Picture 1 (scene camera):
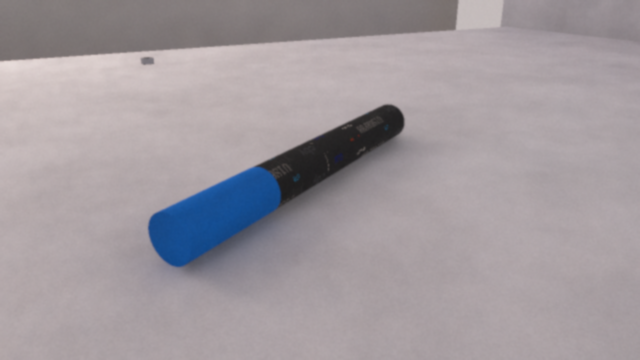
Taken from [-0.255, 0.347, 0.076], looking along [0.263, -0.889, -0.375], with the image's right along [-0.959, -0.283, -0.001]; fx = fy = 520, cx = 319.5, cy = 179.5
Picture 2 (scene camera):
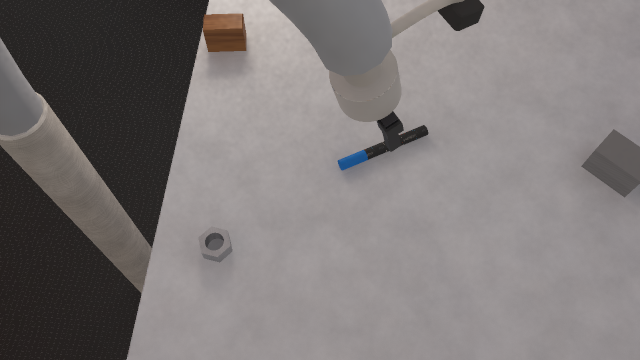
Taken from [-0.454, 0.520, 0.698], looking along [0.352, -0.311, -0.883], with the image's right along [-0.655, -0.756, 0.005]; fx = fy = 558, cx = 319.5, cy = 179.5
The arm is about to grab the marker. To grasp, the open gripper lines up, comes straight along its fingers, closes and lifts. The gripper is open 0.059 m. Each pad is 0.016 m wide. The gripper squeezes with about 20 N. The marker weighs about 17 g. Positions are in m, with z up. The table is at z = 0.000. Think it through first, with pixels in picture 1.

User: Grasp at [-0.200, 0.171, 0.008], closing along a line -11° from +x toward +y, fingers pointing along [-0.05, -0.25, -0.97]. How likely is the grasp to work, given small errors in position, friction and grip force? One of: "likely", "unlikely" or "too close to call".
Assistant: Open fingertips: [249, 150] and [386, 175]
Their height above the table: 0.008 m
Way in: clear.
The fingers overlap it by 0.010 m from their tips.
Width at the pads: 0.016 m
Once gripped, the pads press on it about 5° from head-on.
Weight: about 17 g
Center of mass: [309, 163]
The pads can hold that.
Answer: likely
